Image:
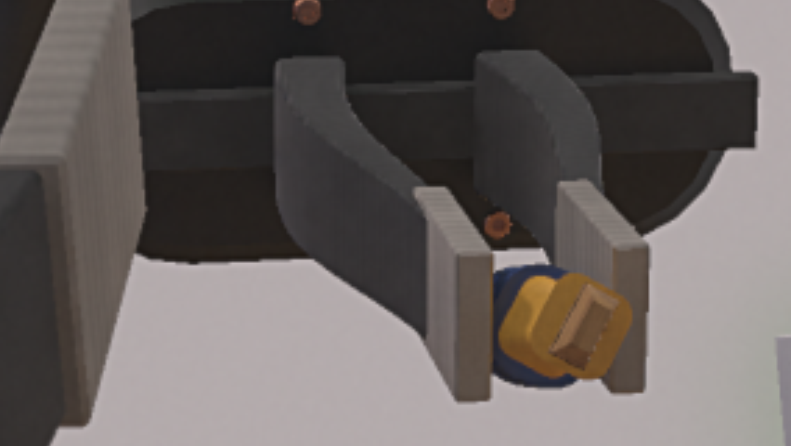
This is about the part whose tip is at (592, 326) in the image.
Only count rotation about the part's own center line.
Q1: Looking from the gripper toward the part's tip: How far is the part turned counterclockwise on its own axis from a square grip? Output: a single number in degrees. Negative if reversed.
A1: 31
